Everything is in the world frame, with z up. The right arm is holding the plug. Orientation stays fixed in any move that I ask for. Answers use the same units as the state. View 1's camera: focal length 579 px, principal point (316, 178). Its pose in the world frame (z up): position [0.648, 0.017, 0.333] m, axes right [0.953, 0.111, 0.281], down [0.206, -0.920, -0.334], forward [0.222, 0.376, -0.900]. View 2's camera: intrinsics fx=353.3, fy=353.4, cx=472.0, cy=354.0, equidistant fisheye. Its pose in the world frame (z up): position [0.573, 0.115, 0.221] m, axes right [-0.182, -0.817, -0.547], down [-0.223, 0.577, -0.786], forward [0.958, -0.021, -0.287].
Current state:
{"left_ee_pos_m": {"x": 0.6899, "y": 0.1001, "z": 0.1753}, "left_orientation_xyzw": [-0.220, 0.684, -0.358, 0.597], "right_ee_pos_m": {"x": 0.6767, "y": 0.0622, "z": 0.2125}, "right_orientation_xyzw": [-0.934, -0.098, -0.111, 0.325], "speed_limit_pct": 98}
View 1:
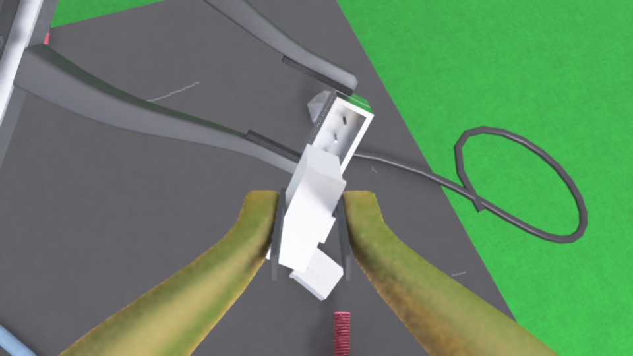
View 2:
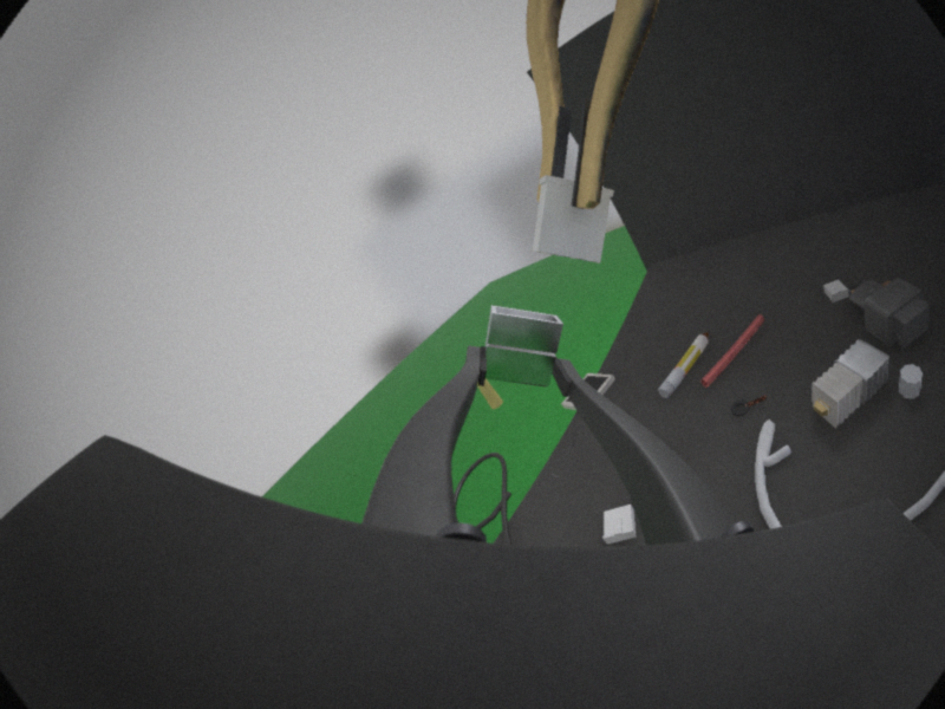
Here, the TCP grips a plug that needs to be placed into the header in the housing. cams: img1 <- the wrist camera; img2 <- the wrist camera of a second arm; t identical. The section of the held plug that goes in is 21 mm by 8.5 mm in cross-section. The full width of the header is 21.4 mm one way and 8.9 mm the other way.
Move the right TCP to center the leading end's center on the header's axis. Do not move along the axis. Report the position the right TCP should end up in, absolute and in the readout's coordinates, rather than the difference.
{"x": 0.6830, "y": 0.0674, "z": 0.2182}

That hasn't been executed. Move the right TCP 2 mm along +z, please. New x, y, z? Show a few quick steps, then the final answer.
Now at {"x": 0.6767, "y": 0.0622, "z": 0.2125}
Move by {"x": 0.0000, "y": 0.0000, "z": 0.0020}
x: 0.6767 + 0.0000 = 0.6767
y: 0.0622 + 0.0000 = 0.0622
z: 0.2125 + 0.0020 = 0.2145
Answer: {"x": 0.6767, "y": 0.0622, "z": 0.2145}
